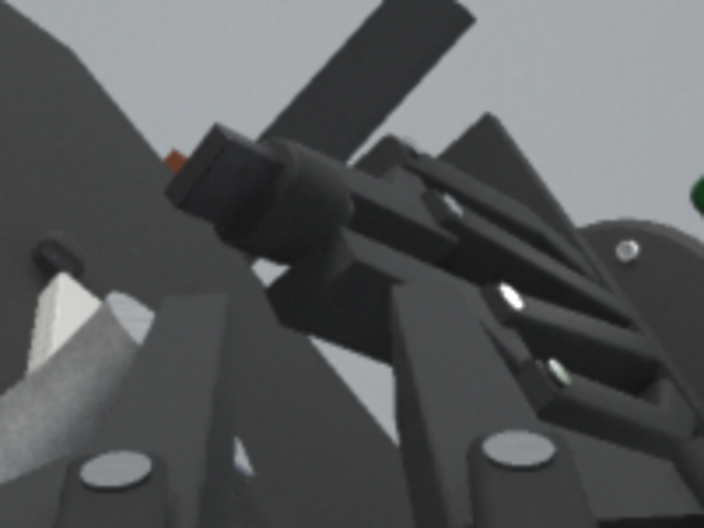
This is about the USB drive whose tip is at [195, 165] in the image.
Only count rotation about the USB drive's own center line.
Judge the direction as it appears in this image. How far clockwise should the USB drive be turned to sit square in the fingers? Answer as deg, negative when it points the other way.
13
